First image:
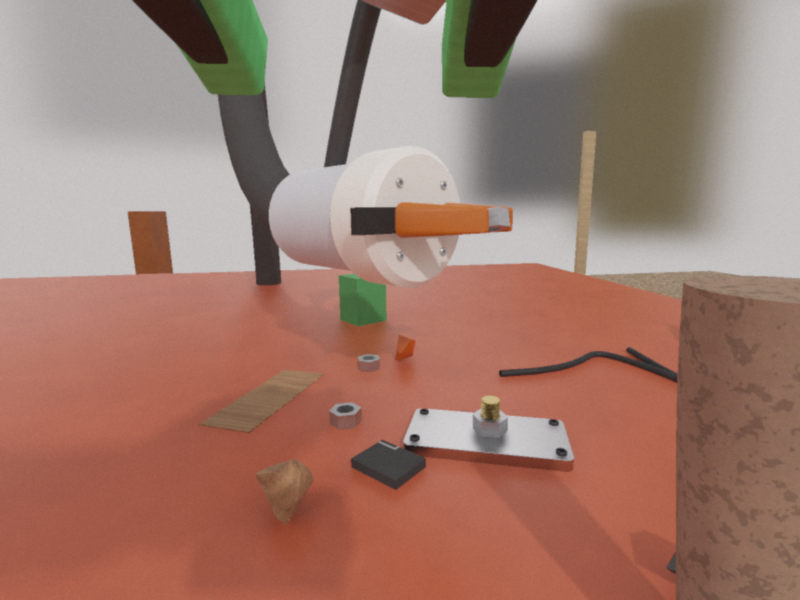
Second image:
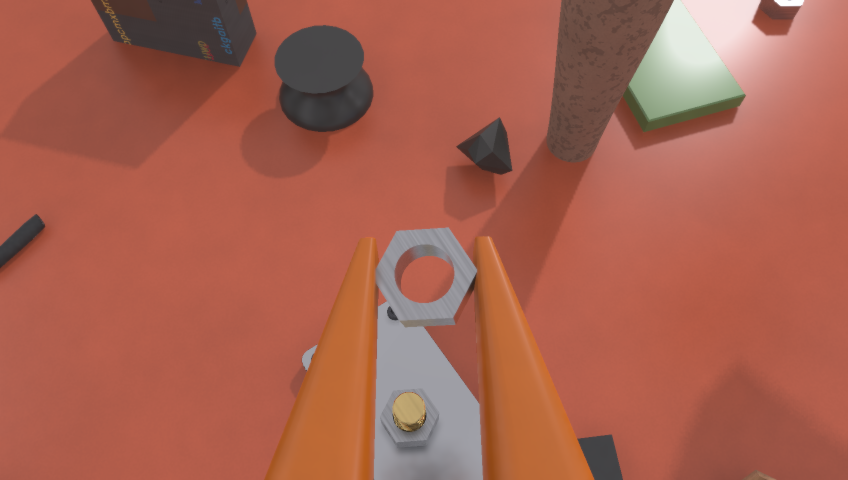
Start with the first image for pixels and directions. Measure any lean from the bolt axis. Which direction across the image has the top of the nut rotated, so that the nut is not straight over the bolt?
Left

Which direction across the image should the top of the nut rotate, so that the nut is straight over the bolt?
Right

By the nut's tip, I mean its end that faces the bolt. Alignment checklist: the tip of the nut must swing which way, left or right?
left

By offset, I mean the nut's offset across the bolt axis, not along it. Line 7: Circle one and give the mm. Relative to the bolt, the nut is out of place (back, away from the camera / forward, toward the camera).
Forward, toward the camera, 5 mm

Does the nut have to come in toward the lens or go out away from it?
out

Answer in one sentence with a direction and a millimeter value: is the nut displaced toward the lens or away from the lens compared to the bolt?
It is displaced 5 mm toward the lens.

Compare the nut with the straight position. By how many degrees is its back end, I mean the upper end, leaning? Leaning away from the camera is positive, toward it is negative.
+12°

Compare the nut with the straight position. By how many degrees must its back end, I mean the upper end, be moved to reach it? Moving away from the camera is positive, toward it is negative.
-12°

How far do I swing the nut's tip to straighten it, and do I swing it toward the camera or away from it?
12°, away from the camera

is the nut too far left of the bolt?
yes
